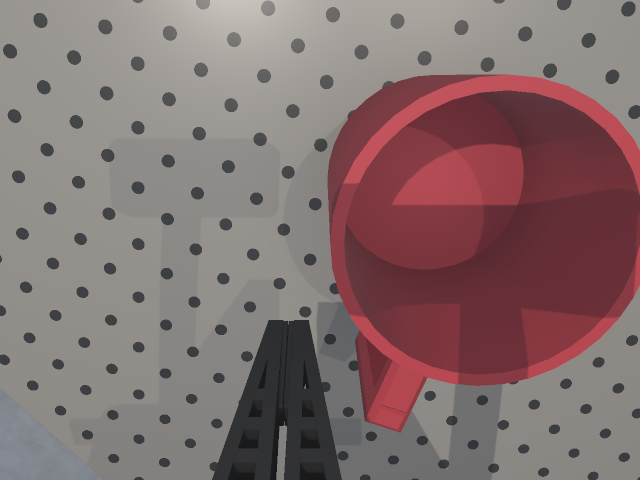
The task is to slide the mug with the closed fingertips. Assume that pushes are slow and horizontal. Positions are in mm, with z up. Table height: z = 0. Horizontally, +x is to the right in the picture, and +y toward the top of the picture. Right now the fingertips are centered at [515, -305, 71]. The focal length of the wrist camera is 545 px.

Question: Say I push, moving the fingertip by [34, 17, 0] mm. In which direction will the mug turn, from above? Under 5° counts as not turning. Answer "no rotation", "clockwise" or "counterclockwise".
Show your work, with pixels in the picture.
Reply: The push goes from [289, 330] to [408, 276].
In the picture, it goes mostly right.
The center of mass is at [440, 215]. Projected to the push's height, it's at [466, 246].
The push's line passes through the center of mass.
Pushing right, through the center of mass, slides it with almost no turn.
Answer: no rotation

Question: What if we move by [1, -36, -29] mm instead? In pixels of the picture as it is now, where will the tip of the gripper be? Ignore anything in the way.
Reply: [298, 384]

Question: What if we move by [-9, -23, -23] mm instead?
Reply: [267, 361]
